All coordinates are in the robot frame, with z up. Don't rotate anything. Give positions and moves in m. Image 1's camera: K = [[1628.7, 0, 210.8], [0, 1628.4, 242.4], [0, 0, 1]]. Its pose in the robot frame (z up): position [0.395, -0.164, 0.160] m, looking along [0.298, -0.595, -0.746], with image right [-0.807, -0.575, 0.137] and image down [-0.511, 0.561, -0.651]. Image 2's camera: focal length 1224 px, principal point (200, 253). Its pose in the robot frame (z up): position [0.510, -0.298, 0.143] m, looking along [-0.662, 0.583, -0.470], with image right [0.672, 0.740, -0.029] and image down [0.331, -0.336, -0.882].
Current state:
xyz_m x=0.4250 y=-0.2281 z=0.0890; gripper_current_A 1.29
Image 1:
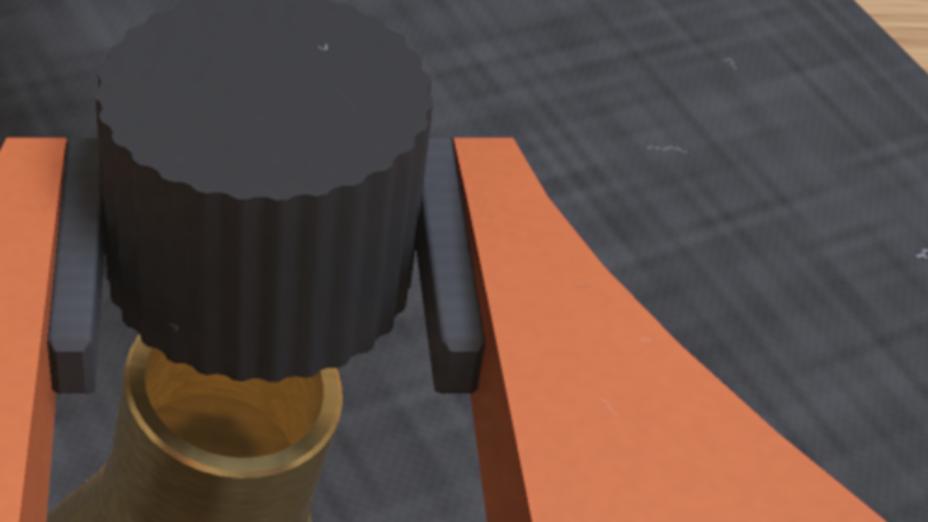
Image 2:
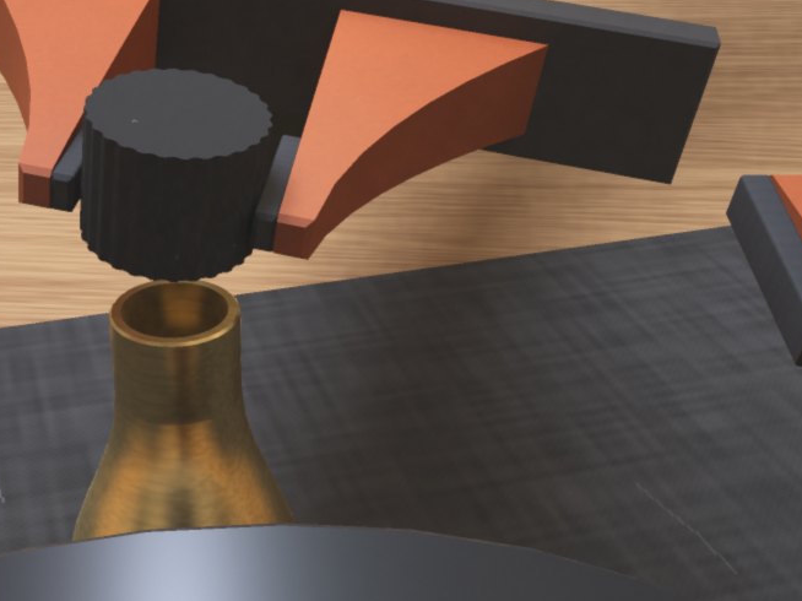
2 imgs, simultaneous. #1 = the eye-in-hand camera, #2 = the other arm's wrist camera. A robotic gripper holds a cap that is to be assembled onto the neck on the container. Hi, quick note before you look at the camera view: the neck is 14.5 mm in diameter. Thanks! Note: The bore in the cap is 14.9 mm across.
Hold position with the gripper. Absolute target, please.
x=0.4250 y=-0.2281 z=0.0890

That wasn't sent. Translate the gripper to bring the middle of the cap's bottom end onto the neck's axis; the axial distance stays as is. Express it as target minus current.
x=-0.0007 y=0.0009 z=0.0000

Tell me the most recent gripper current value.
1.29 A
